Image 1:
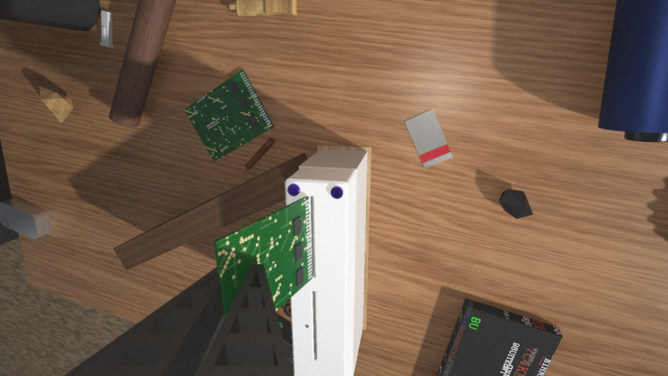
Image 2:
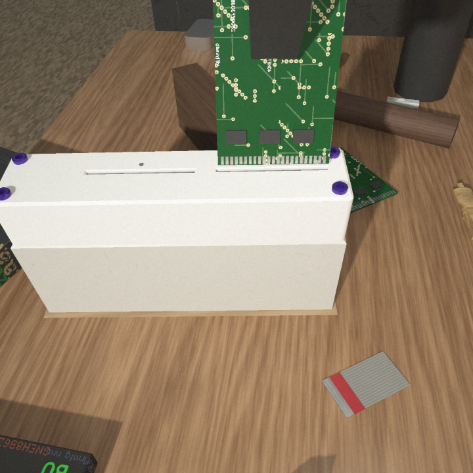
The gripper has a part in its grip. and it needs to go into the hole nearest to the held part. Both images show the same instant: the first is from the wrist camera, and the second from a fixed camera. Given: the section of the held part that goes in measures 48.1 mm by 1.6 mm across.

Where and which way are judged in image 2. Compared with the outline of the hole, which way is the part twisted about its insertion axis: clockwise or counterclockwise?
It's twisted counterclockwise.
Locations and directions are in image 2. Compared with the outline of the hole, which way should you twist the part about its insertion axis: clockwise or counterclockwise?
Twist it clockwise.
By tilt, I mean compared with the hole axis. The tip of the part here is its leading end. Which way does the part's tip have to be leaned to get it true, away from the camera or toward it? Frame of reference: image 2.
Away
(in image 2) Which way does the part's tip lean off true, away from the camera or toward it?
Toward
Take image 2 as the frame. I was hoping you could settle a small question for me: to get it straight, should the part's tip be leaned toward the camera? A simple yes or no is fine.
No
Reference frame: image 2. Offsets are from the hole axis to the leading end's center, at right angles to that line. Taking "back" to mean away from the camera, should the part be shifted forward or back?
forward
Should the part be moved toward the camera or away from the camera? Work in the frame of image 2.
toward the camera
